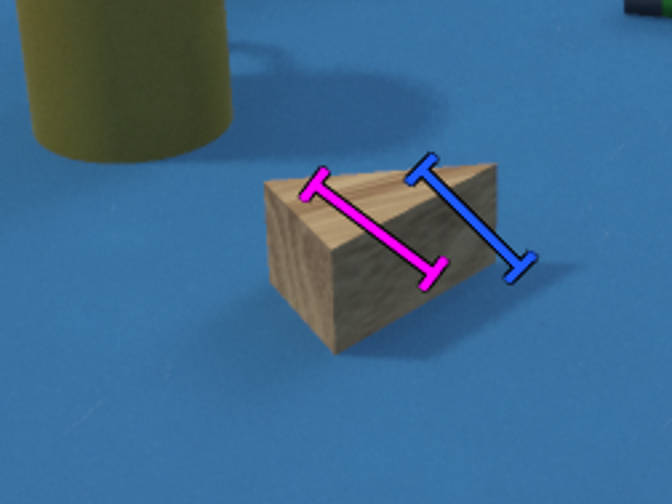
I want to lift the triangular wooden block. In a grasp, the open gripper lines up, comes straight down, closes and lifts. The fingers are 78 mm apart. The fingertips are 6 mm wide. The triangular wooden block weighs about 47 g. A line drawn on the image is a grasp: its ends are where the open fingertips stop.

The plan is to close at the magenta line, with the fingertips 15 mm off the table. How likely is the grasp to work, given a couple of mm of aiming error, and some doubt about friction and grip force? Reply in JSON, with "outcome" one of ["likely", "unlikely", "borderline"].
{"outcome": "likely"}
